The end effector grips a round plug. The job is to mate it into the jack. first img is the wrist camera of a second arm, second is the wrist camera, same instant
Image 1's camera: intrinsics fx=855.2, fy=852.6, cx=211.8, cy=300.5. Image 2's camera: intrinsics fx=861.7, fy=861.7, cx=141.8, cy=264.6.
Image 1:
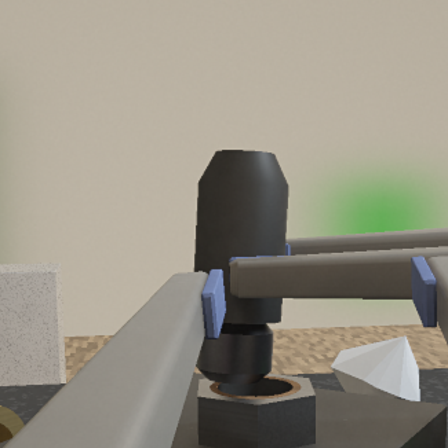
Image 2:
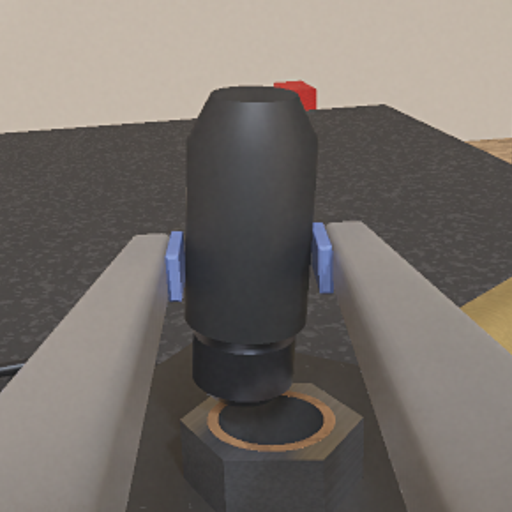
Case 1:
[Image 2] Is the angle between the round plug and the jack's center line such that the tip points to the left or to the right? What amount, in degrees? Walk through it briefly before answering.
Tip at [241, 388]
50 mm back along its center line: [253, 103]
If it were straight, that would be at [229, 100]
The difference has a component of 23.7 px to the right
At about 6.52 px/mm, that's 23.7 / 6.52 = 3.6 mm
Its top leans asin(3.6 / 50) = 4° that way, so its tip points to the left
Answer: 4° left
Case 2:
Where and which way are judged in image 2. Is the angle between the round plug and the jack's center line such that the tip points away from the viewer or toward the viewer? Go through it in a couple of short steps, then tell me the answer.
If it were straight, the round plug would be seen about 63° from end-on
It's seen about 60° from end-on
Its top leans 63 - 60 = 3° toward the viewer, so its tip points away from the viewer
Answer: away
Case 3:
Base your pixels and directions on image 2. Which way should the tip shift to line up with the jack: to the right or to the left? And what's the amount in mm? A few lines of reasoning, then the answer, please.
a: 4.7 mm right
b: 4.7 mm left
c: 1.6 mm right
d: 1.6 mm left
Tip at [241, 388], jack at [270, 418]
Gap along the axis ≈ 3.1 mm
Pushed straight in, it lands at [242, 404]
Its miss has a component of 27.3 px to the left
Scale that way ≈ 5.84 px/mm
Offset = 27.3 / 5.84 = 4.7 mm
Answer: a
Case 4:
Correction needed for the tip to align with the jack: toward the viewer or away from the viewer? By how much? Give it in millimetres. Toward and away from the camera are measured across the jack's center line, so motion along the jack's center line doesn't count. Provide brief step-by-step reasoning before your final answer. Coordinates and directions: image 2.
Image 2: tip at [241, 388], jack at [270, 418]
Image 1: tip at [233, 379], jack at [255, 386]
Let g be the gap along the axis, d the offset away from image 2's camera, and s the offset to the right in image 2
s ≈ -4.7 mm
In image 2 it looks 5.1 mm out along the axis: 0.88 g + 0.48 d + 0.01 s = 5.1
In image 1 it looks -5.0 mm across the axis (right is positive): -1.0 d - 0.03 s = -5.0
Solving: g = 3.0 mm, d = 5.1 mm
Answer: 5.1 mm toward
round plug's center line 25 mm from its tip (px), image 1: [238, 270]
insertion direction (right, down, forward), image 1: [0.02, 0.99, 0.16]
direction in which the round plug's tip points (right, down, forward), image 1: [-0.05, 1.00, 0.08]
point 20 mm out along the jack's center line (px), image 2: [267, 308]
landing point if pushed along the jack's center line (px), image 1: [233, 392]
